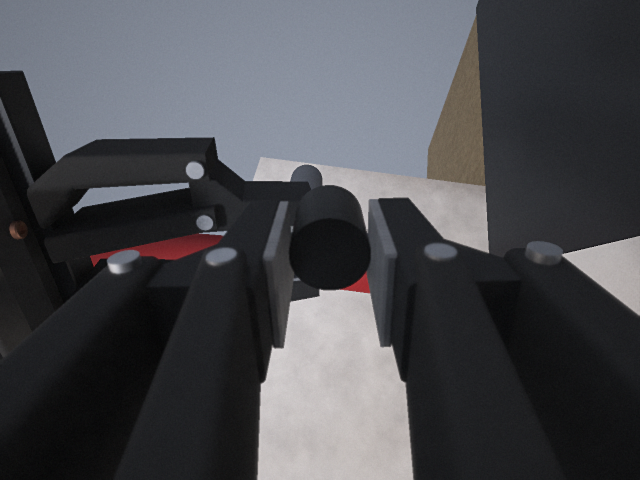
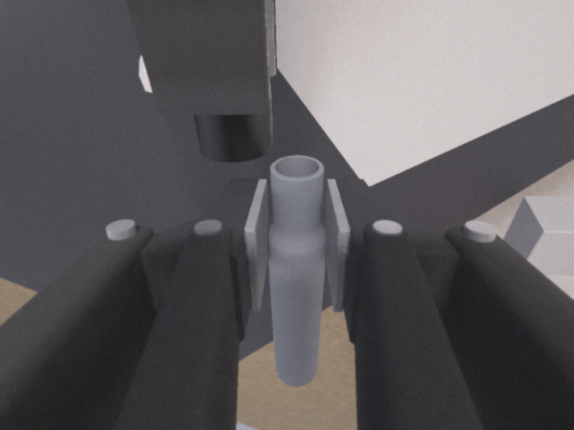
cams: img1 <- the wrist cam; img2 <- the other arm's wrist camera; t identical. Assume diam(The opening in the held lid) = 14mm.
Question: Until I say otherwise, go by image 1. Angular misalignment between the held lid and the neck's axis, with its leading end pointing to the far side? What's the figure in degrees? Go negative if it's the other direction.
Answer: 0.0
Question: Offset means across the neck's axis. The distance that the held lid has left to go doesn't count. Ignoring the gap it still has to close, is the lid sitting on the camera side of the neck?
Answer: Yes
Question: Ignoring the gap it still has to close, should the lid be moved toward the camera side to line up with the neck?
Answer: No
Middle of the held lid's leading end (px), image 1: (328, 216)
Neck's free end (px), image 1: (294, 264)
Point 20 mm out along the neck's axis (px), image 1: (287, 304)
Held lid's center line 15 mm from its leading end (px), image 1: (329, 240)
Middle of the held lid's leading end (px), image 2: (237, 146)
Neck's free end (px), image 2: (296, 166)
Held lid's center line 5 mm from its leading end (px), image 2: (235, 127)
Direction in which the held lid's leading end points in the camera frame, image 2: [0.02, 0.81, 0.59]
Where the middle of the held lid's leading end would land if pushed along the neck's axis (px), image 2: (237, 147)
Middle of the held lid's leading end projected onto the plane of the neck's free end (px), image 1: (328, 216)
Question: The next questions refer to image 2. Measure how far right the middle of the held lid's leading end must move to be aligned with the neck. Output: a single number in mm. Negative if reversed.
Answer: 14.1
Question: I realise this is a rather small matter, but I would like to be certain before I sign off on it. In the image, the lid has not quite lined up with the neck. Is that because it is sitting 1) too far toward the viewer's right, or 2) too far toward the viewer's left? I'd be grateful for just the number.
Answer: 2
